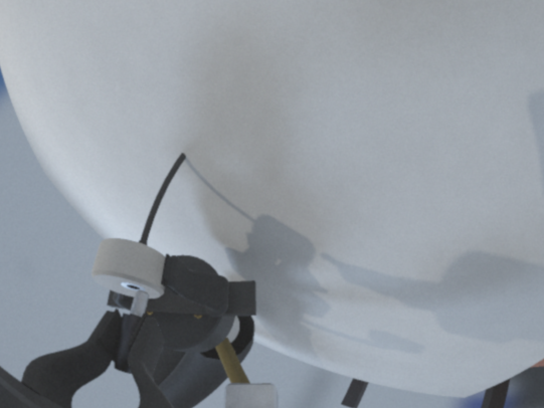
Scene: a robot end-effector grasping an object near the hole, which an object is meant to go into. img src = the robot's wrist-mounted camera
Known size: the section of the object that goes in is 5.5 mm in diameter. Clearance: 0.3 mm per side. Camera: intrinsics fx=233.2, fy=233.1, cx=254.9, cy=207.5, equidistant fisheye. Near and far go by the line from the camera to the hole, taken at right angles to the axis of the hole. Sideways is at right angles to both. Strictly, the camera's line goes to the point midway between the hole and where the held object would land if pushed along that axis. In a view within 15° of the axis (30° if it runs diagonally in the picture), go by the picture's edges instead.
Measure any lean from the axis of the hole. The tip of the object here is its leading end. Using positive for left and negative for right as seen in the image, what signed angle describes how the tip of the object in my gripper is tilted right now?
-6.9°
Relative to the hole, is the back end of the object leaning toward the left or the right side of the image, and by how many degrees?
Toward the left side, 6.9 degrees
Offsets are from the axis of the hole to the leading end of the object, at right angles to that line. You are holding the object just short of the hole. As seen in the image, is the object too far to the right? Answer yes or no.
Yes
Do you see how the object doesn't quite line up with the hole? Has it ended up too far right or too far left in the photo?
It's ended up too far right.
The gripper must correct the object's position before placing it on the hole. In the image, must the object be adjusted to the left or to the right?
To the left
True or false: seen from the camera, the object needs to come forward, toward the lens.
False
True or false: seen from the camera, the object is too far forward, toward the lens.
True
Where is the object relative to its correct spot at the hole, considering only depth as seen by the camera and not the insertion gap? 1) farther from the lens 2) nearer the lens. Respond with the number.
2
